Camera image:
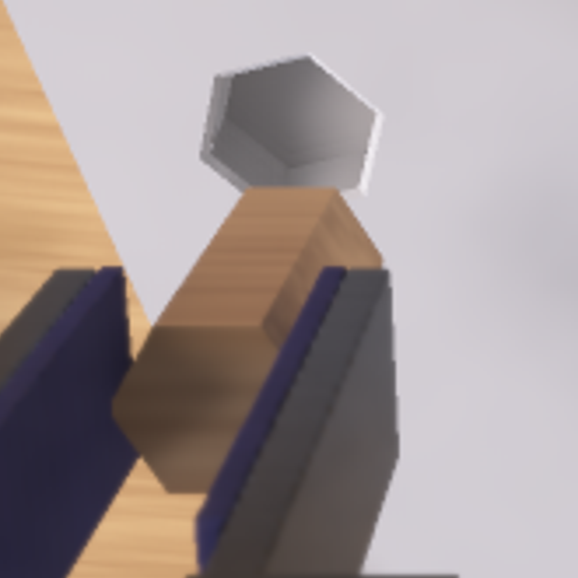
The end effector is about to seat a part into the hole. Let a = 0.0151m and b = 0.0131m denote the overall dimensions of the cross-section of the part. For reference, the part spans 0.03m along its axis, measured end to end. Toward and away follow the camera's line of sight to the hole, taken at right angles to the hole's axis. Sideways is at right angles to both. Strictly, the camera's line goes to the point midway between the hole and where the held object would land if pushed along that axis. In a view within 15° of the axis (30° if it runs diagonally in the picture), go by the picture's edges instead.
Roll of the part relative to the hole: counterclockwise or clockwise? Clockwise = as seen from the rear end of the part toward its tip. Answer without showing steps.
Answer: clockwise
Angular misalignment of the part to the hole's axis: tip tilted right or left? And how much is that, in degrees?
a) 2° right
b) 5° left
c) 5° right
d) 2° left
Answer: c
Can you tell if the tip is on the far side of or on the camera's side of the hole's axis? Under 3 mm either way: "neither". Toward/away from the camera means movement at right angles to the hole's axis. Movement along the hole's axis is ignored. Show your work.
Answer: Tip at (296, 259), hole at (291, 136)
Gap along the axis ≈ 19.7 mm
Pushed straight in, it lands at (330, 150)
Its miss has a component of 1.3 px away from the camera
Scale that way ≈ 9.26 px/mm
Offset = 1.3 / 9.26 = 0.1 mm
Answer: neither
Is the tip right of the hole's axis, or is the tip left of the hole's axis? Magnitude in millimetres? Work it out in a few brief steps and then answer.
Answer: Tip at (296, 259), hole at (291, 136)
Gap along the axis ≈ 19.7 mm
Pushed straight in, it lands at (330, 150)
Its miss has a component of 41.4 px right
Scale that way ≈ 10.81 px/mm
Offset = 41.4 / 10.81 = 3.8 mm
Answer: right, 3.8 mm
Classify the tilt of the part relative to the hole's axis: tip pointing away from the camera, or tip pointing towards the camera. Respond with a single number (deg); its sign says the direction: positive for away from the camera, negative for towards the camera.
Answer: 10
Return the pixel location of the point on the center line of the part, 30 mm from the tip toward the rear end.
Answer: (214, 408)
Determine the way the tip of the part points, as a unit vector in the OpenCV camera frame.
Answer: [0.00, -0.29, 0.96]
